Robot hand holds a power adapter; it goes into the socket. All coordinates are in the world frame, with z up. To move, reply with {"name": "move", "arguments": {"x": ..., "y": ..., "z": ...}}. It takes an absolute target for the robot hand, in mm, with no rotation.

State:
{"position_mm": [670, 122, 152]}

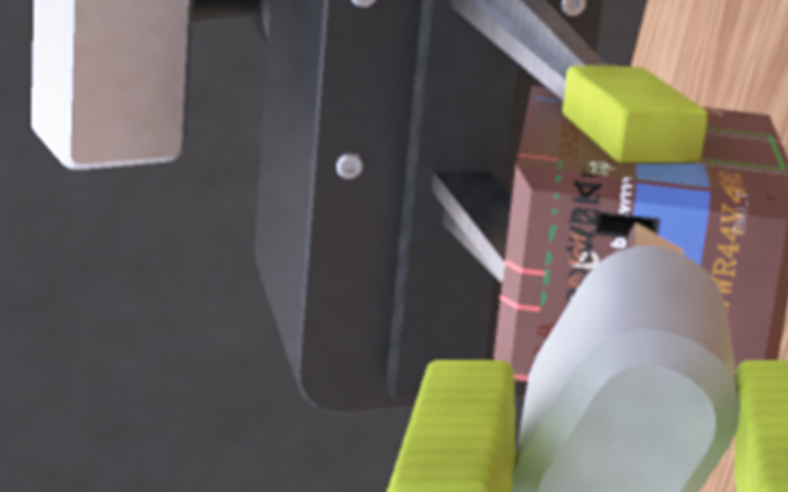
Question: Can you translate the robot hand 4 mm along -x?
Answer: {"name": "move", "arguments": {"x": 666, "y": 122, "z": 152}}
